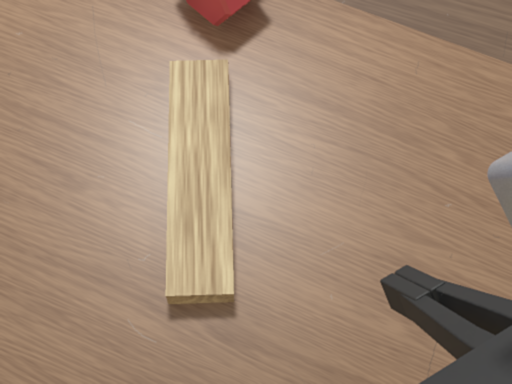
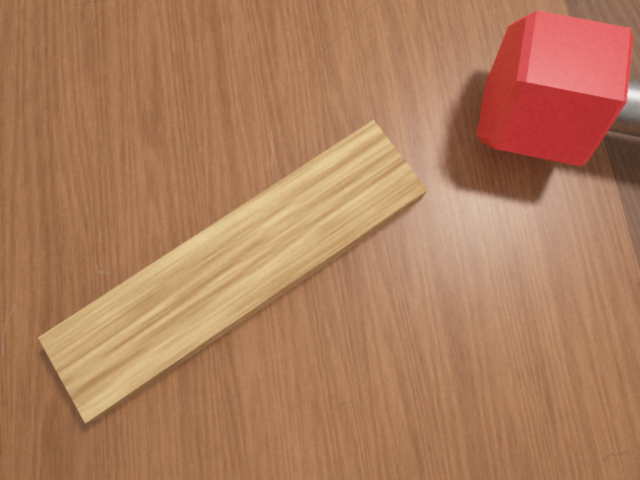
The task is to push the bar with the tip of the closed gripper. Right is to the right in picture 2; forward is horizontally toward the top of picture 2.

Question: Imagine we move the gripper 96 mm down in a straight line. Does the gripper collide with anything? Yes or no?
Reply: No
